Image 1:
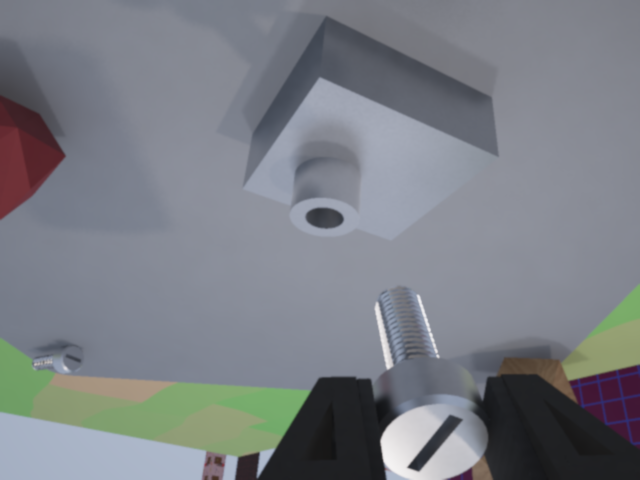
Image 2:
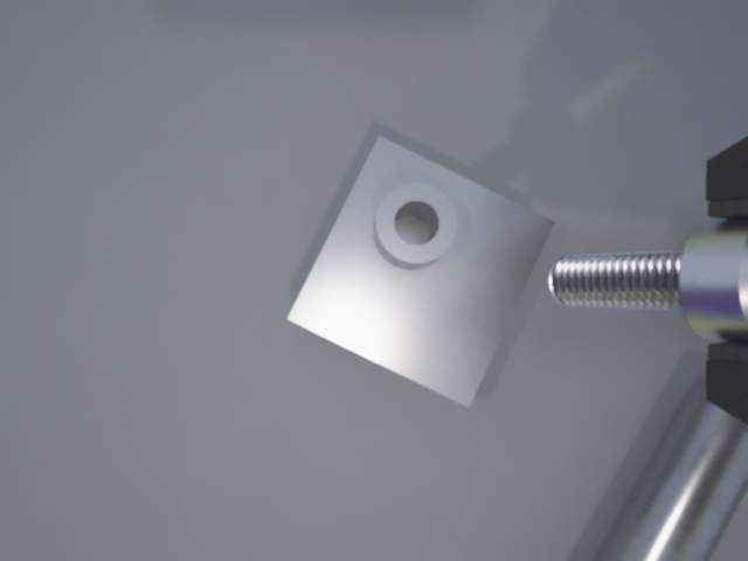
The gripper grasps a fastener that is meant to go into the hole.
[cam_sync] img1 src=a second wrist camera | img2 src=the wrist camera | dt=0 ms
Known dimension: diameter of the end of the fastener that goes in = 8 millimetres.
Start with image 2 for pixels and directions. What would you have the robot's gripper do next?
Swing the fastener's tail end 31° left and 4° toward the top of the picture, pivoting on its tip. Shift the fastener 20 mm left and 14 mm toward the top of the picture. Then guide it straight in.
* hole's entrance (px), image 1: (324, 218)
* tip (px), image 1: (397, 303)
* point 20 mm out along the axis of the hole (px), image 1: (317, 296)
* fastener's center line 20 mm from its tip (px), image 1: (417, 382)
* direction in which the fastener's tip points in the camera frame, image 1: [-0.03, -0.47, 0.88]
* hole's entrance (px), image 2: (416, 222)
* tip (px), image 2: (564, 280)
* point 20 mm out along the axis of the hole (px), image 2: (429, 201)
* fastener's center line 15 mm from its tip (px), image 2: (651, 280)
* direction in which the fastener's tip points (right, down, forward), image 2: [-0.56, 0.00, 0.83]
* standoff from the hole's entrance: 29 mm
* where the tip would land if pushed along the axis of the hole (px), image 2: (514, 294)
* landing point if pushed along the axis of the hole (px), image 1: (397, 170)
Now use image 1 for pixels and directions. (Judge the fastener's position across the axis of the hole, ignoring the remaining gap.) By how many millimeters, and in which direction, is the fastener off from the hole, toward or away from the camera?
19 mm toward the camera
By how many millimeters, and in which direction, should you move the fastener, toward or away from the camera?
19 mm away from the camera
